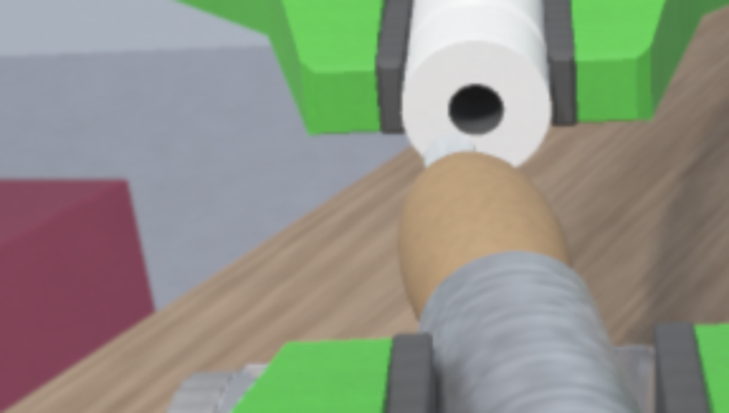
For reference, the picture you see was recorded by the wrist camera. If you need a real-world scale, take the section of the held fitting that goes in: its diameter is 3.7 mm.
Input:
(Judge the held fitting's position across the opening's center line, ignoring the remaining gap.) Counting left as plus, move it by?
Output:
-1.7 mm
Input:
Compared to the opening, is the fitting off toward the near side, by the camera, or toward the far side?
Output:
Toward the near side, 0.8 mm.
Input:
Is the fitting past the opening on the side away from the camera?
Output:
No
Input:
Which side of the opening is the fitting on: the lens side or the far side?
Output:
the lens side
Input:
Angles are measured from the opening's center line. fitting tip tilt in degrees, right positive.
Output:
-10
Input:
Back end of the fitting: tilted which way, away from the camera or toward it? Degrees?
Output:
Away from the camera, 2°
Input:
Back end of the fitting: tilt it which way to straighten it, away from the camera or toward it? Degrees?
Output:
Toward the camera, 2°
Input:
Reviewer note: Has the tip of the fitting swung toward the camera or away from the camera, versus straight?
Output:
The tip has swung 2° toward the camera.
